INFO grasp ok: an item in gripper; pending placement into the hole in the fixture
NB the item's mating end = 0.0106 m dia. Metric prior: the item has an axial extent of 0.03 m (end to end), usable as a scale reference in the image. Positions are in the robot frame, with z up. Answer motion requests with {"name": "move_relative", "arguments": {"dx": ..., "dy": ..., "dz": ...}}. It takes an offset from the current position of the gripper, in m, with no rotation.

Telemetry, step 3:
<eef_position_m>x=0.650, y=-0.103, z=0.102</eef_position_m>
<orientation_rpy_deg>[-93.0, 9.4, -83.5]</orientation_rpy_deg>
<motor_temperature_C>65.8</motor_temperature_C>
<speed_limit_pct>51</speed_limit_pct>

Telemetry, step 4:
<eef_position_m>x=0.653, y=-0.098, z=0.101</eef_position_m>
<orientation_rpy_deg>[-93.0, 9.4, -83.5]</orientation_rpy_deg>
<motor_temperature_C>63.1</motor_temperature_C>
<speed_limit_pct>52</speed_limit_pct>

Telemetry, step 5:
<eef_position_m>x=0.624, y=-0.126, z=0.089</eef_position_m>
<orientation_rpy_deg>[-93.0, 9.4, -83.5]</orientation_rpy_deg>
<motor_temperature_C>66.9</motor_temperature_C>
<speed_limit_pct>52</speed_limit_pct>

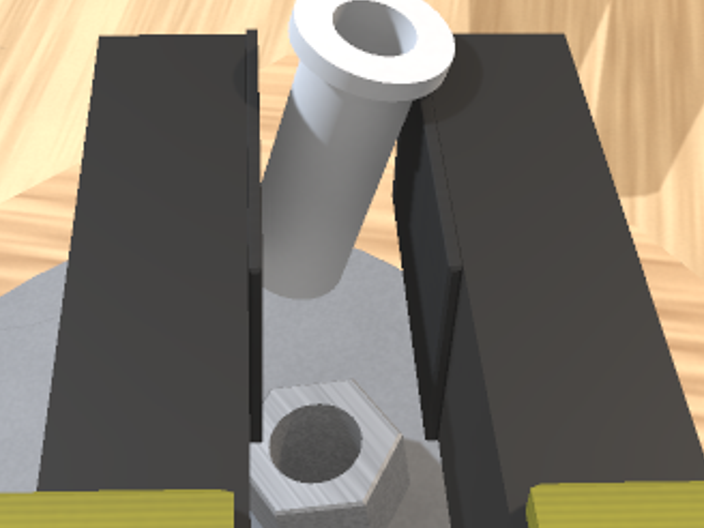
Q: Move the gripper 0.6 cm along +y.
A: {"name": "move_relative", "arguments": {"dx": 0.000, "dy": 0.006, "dz": 0.000}}
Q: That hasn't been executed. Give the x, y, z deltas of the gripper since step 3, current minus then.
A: x=-0.026, y=-0.023, z=-0.013
